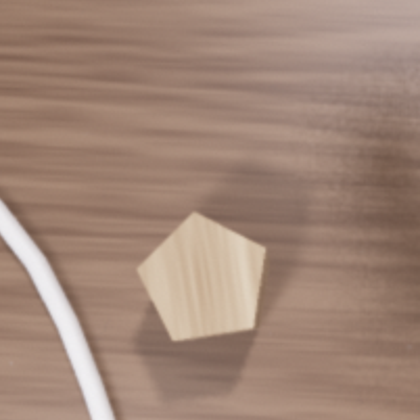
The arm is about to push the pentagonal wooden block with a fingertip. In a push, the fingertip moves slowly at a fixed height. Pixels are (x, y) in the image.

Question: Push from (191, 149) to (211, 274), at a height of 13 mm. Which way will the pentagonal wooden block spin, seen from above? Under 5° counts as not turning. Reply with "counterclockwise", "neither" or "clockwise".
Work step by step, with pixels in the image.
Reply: In the image, it goes mostly down.
The center of mass is at (211, 283).
The push's line passes through the center of mass.
Pushing down, through the center of mass, slides it with almost no turn.
Answer: neither
